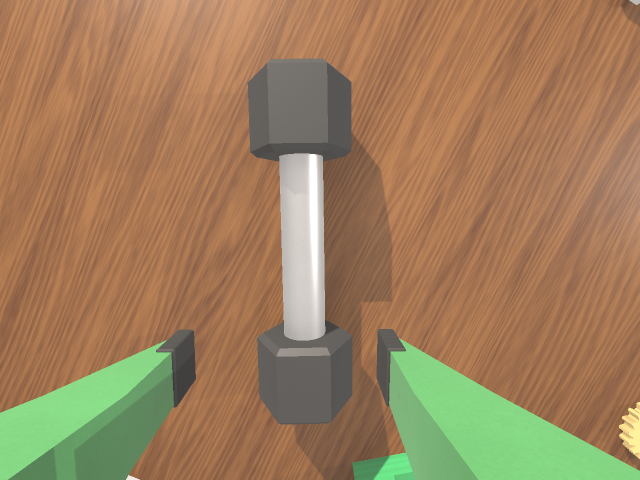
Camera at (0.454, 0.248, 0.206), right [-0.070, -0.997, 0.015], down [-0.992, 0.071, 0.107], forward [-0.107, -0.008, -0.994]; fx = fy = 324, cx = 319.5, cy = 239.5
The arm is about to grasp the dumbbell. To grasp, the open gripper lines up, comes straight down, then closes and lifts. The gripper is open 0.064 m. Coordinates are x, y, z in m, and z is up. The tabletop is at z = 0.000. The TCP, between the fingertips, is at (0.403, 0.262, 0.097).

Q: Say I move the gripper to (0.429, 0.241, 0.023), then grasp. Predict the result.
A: It's held firmly, and lifts cleanly.
